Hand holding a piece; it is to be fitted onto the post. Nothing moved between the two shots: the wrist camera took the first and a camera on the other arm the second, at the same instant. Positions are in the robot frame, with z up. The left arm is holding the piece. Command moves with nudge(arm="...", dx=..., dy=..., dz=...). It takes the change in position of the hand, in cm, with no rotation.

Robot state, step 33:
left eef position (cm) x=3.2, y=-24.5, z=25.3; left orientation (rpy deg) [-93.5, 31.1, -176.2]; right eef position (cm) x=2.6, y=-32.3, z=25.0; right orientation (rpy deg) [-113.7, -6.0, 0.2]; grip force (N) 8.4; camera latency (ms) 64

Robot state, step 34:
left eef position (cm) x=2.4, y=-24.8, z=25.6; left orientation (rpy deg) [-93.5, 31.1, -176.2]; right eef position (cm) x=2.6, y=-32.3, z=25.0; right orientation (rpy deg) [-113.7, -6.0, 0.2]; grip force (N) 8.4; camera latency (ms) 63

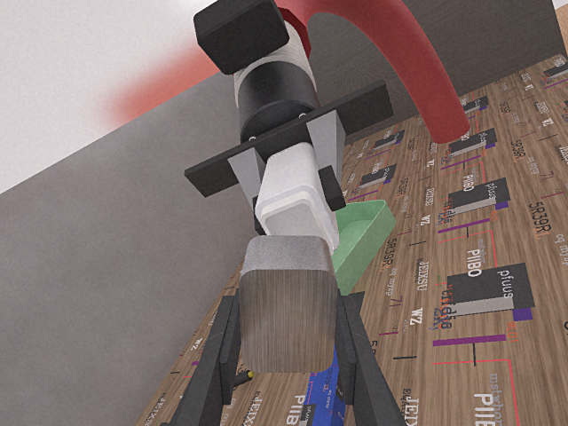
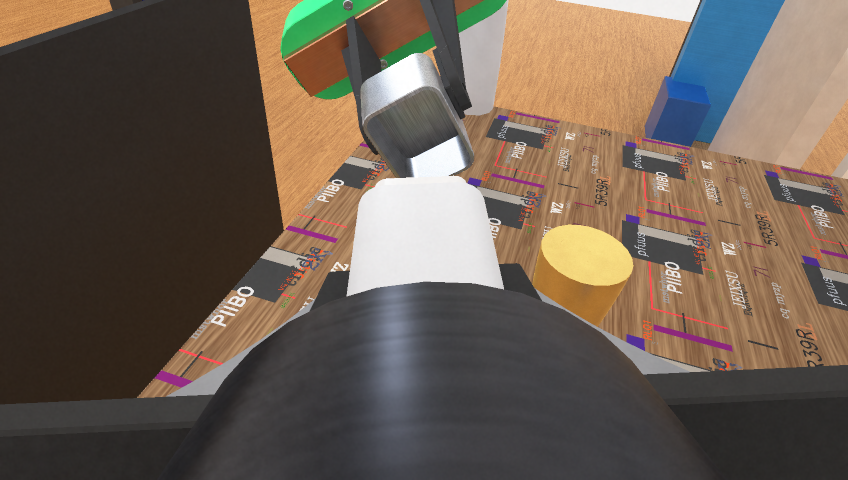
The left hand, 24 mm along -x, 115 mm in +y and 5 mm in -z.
nudge(arm="left", dx=-2.4, dy=11.5, dz=-0.5)
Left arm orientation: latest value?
[-93.5, 31.1, -176.2]
